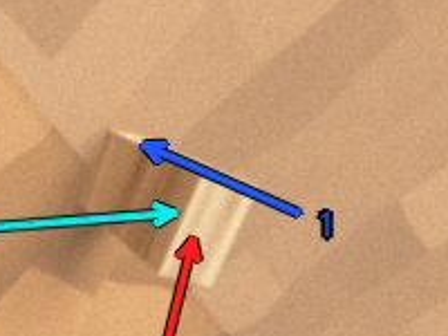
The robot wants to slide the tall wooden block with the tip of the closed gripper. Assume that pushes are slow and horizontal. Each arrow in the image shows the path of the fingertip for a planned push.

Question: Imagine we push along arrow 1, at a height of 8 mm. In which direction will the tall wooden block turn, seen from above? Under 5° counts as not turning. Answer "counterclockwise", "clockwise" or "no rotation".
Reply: counterclockwise
